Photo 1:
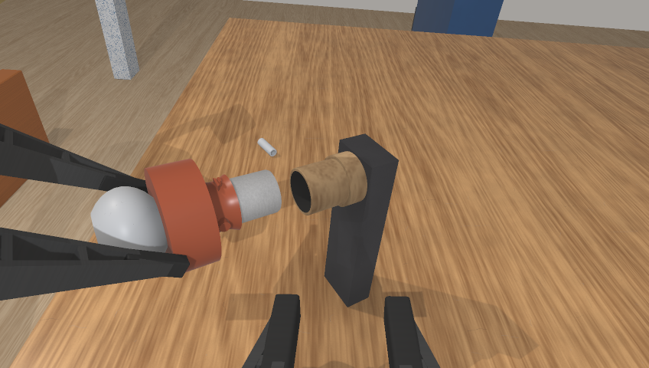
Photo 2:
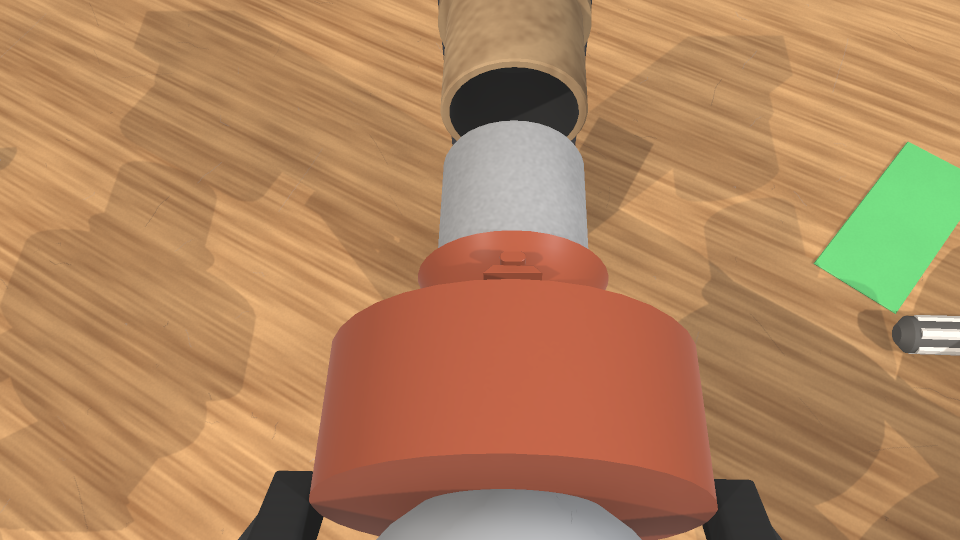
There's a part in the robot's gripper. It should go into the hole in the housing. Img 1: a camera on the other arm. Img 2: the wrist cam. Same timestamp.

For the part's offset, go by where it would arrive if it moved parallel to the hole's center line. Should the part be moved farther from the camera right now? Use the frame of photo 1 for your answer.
Yes

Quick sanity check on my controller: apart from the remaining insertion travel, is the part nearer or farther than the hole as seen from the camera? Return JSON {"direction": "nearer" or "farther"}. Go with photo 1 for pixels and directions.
{"direction": "nearer"}

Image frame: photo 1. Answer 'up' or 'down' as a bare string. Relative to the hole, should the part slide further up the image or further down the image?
down
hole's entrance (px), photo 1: (300, 192)
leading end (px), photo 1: (272, 190)
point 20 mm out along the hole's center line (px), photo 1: (271, 200)
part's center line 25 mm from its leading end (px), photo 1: (231, 202)
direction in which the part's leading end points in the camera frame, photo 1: [0.85, -0.25, 0.46]
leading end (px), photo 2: (513, 165)
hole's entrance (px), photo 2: (513, 114)
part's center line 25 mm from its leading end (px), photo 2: (512, 280)
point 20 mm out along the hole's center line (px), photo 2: (513, 191)
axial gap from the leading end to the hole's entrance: 19.3 mm
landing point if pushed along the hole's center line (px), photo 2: (514, 89)
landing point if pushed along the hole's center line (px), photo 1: (300, 182)
